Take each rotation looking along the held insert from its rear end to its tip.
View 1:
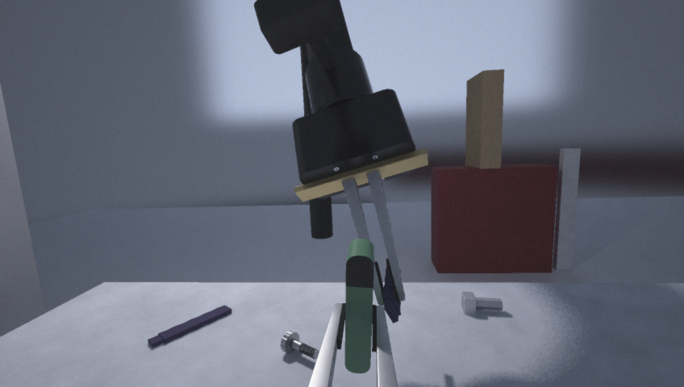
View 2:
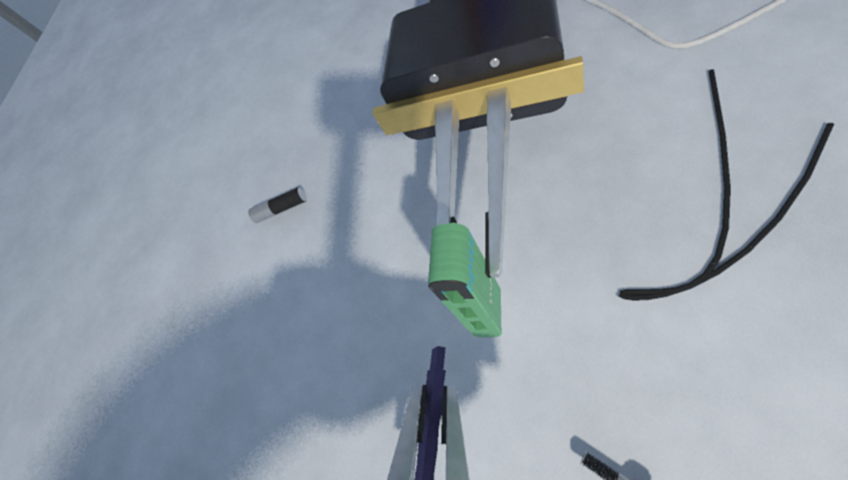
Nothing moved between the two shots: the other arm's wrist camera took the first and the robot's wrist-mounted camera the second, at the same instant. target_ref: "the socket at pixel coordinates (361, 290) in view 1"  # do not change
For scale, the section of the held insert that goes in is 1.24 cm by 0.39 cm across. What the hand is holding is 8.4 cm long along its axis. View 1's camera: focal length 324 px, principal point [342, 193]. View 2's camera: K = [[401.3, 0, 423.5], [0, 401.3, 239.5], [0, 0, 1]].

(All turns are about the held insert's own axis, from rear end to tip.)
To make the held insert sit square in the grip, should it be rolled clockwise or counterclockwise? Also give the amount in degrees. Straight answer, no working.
counterclockwise, 14.4 degrees

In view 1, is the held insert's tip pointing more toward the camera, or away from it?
toward

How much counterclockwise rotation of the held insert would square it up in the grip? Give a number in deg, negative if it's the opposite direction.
14.4
